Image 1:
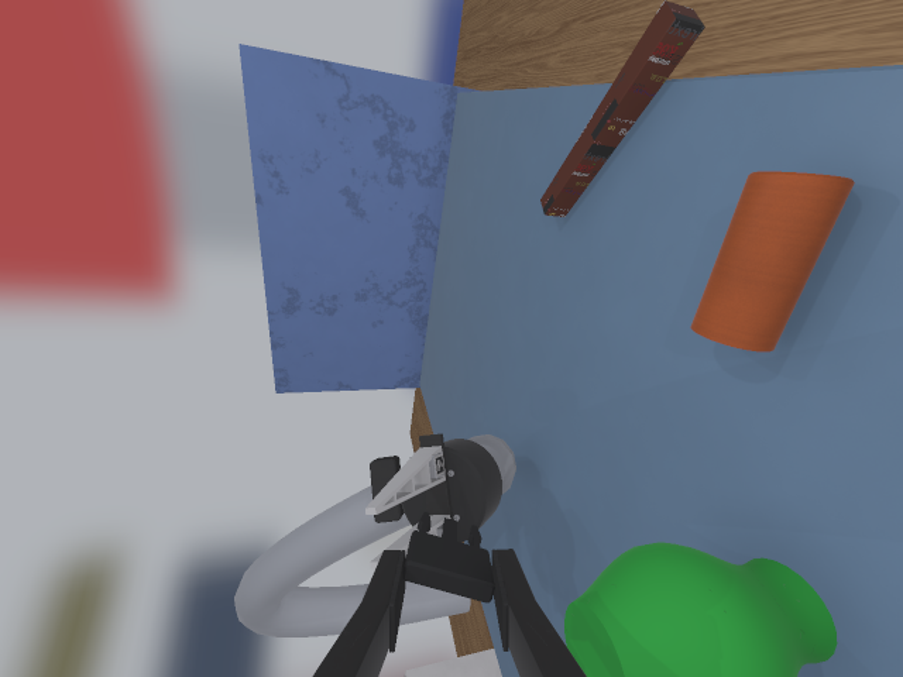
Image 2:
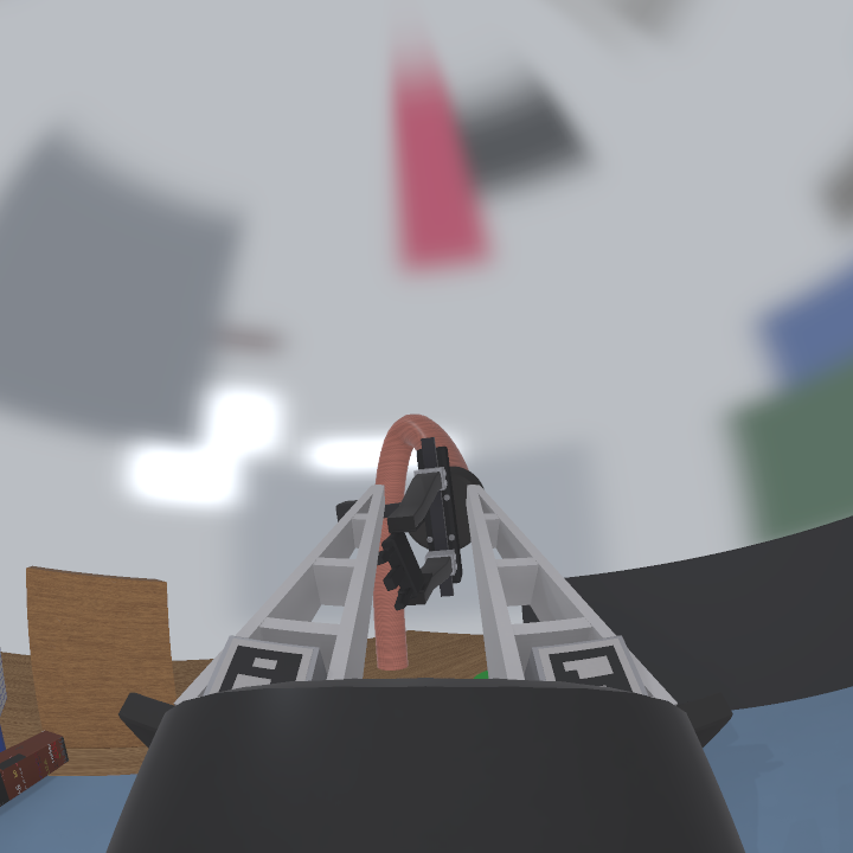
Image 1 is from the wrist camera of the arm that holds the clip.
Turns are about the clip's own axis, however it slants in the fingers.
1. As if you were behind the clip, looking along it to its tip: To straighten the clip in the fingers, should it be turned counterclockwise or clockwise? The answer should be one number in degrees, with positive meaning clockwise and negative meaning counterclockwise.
-15
